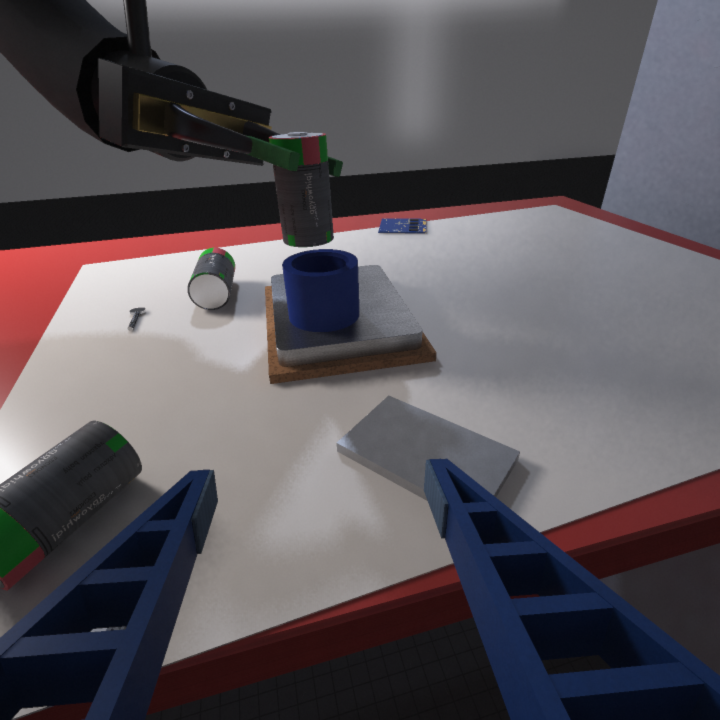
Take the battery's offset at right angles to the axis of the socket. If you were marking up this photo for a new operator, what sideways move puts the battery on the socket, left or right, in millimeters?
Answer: Right, 6.2 mm
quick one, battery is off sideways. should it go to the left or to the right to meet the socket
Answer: to the right
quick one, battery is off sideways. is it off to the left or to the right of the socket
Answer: to the left
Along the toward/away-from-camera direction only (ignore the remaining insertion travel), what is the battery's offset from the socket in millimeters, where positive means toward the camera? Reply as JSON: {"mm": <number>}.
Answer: {"mm": -8.8}
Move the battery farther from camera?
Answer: No
